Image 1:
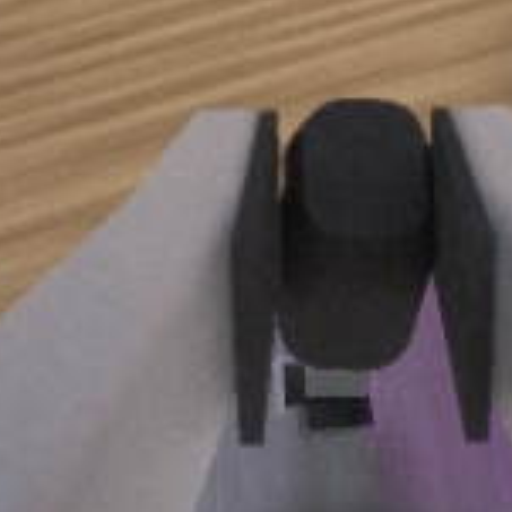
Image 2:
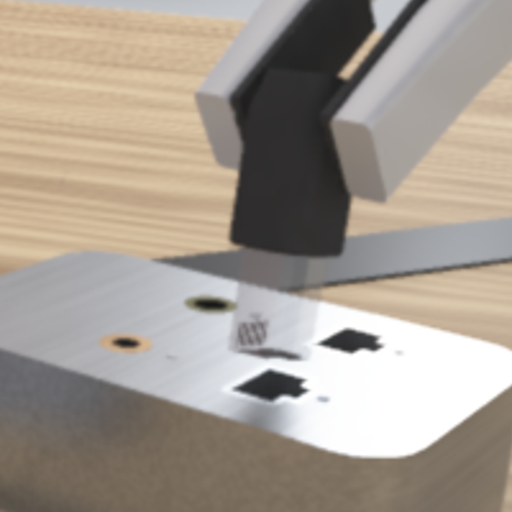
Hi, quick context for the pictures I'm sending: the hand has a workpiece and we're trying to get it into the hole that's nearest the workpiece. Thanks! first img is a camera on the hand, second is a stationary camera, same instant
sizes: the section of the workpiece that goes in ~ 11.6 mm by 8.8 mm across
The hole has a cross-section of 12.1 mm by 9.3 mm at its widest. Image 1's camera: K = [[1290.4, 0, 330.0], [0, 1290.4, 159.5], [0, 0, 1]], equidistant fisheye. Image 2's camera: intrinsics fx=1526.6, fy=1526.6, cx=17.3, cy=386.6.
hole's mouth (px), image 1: x=335, y=380
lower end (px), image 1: x=336, y=346
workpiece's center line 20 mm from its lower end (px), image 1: x=348, y=269
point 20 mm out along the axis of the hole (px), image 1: x=333, y=273
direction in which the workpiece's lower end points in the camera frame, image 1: [-0.05, 0.49, 0.87]
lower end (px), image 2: x=269, y=353
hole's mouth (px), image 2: x=270, y=384
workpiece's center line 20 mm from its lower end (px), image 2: x=290, y=215
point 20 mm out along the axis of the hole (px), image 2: x=284, y=253
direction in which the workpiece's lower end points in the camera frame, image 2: [-0.13, 0.98, 0.18]
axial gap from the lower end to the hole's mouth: 5.2 mm
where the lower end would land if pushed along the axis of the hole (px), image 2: x=265, y=386
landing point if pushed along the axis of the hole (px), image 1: x=336, y=371

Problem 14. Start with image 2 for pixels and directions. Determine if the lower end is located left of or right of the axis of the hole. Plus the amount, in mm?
0.7 mm left

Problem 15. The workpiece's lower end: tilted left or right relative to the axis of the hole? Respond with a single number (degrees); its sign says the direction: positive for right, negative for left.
-3.1

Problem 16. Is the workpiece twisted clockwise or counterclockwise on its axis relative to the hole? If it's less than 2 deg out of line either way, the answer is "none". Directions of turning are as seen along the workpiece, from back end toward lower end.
clockwise

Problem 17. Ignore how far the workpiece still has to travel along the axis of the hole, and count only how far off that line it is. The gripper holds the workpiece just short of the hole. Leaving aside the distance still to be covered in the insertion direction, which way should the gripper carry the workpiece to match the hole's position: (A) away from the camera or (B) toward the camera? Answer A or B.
A

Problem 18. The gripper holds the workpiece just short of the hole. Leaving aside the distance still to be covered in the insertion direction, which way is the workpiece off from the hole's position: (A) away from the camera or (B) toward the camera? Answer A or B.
B

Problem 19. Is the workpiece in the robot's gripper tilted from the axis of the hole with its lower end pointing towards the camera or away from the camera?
towards

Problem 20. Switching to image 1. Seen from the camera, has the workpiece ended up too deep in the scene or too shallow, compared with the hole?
Too deep

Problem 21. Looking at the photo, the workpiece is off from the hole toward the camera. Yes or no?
No
